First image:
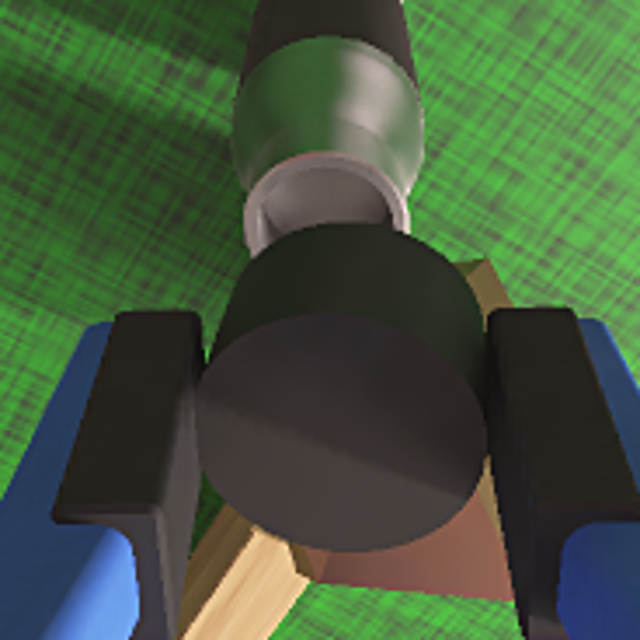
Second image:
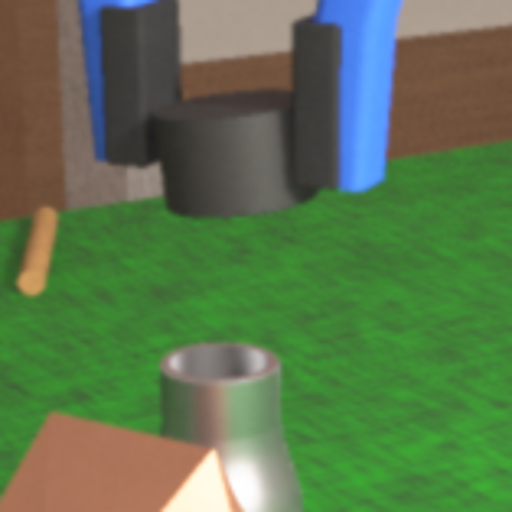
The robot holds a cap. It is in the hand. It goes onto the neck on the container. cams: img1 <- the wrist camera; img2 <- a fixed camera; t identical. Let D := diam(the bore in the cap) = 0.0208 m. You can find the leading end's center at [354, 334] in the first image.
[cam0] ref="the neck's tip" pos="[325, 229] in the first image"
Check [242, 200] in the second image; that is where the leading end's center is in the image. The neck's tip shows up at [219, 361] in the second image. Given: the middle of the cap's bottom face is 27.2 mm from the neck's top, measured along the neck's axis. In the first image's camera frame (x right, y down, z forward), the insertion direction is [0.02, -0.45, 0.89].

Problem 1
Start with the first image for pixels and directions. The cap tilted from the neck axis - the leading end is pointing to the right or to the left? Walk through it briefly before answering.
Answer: Leading end at [354, 334]
10 mm back along its center line: [343, 399]
If it were straight, that would be at [356, 399]
The difference has a component of 12.3 px to the left
At about 11.37 px/mm, that's 12.3 / 11.37 = 1.1 mm
Its back end leans asin(1.1 / 10) = 6° that way, so its leading end points to the right
Answer: Right
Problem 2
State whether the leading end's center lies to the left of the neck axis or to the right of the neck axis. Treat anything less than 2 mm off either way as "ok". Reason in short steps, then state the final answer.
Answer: Leading end at [354, 334], neck at [325, 229]
Gap along the axis ≈ 27.2 mm
Pushed straight on, it lands at [351, 205]
Its miss has a component of 25.4 px to the right
Scale that way ≈ 8.44 px/mm
Offset = 25.4 / 8.44 = 3.0 mm
Answer: Right
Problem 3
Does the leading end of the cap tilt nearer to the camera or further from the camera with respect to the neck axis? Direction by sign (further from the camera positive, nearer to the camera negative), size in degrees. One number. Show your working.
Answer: If it were straight, the cap would be seen about 34° from end-on
It's seen about 34° from end-on
Its back end leans 34 - 34 = 0°
Answer: 0
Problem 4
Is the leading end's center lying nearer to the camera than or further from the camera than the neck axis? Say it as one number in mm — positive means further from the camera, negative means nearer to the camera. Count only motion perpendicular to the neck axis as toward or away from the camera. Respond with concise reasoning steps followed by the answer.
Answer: The first image: leading end at [354, 334], neck at [325, 229]
The second image: leading end at [242, 200], neck at [219, 361]
Let g be the gap along the axis, d the offset away from the first image's camera, and s the offset to the right in the first image
s ≈ 3.0 mm
In the first image it looks 10.0 mm out along the axis: 0.48 g + 0.88 d - 0.02 s = 10.0
In the second image it looks 26.0 mm out along the axis: 0.94 g - 0.3 d - 0.16 s = 26.0
Solving: g = 27.1 mm, d = -3.4 mm
Answer: -3.4
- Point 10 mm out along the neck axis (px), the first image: [324, 272]
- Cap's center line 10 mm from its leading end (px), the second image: [235, 139]
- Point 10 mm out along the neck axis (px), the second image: [218, 304]
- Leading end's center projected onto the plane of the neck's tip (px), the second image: [244, 358]
